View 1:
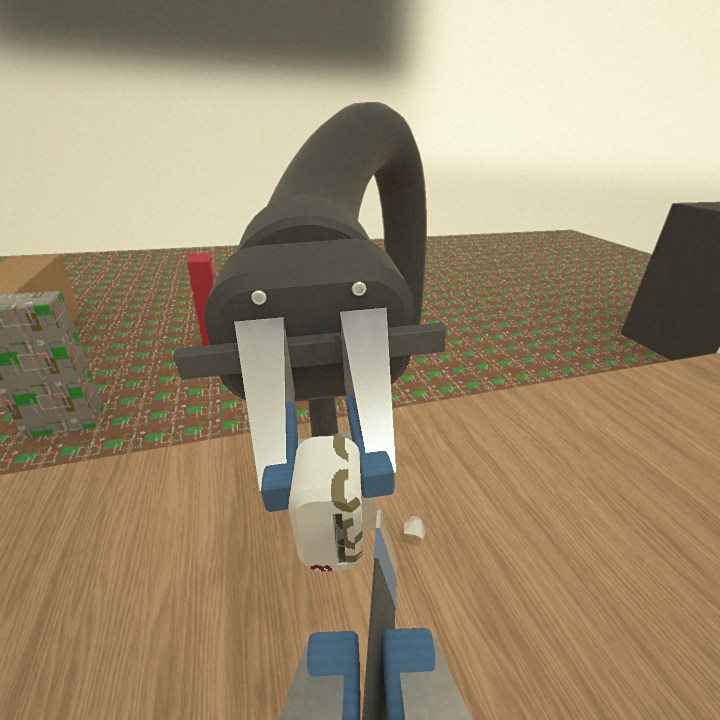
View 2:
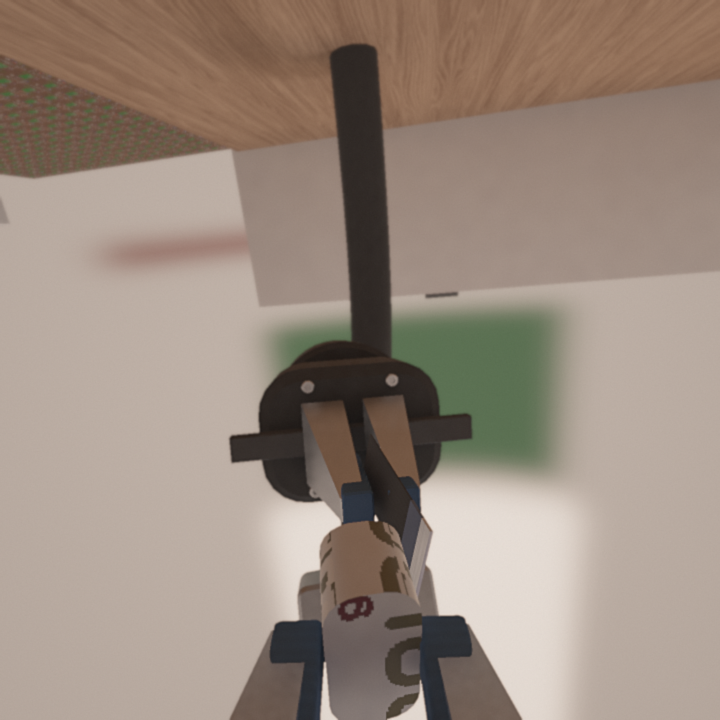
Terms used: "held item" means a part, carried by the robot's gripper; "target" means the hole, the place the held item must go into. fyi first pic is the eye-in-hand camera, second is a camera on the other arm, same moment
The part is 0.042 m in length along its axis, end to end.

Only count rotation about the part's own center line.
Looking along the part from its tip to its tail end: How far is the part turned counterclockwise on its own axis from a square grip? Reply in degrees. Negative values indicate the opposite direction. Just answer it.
-12
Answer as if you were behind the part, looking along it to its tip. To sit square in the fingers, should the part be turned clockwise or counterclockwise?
Clockwise
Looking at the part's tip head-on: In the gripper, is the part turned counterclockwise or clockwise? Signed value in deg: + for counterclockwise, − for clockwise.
-12
